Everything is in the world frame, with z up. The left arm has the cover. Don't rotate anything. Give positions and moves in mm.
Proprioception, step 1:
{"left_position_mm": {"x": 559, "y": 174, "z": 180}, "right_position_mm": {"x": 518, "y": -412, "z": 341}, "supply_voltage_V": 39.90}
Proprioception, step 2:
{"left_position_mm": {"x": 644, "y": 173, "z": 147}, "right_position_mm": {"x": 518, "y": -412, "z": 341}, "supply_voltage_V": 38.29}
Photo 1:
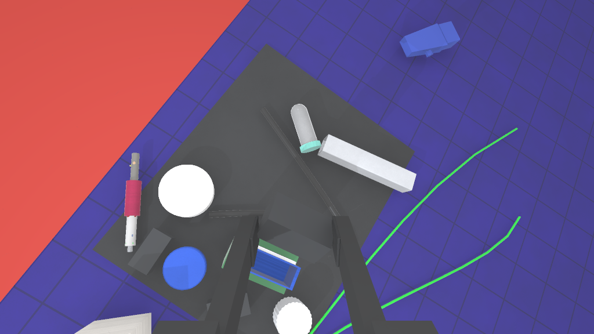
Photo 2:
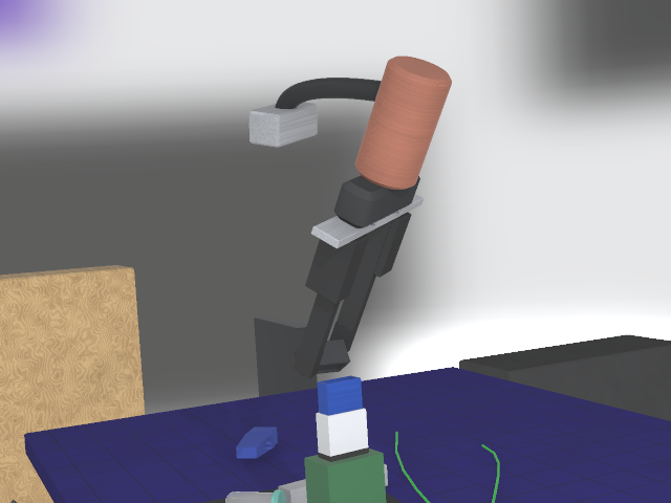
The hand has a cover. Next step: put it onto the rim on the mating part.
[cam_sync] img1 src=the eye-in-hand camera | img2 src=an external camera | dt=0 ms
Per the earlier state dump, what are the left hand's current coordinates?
{"x": 644, "y": 173, "z": 147}
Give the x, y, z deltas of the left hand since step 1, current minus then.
{"x": 85, "y": -1, "z": -33}
